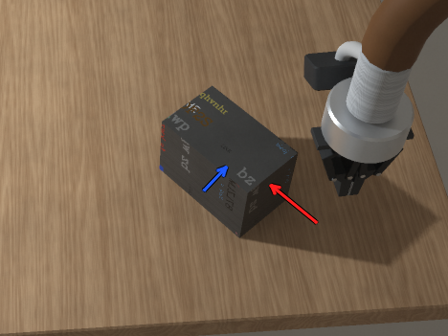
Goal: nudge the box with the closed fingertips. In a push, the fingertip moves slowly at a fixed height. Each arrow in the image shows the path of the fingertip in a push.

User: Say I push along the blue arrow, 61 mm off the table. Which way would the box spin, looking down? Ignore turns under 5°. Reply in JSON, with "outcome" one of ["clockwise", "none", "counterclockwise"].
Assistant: {"outcome": "counterclockwise"}
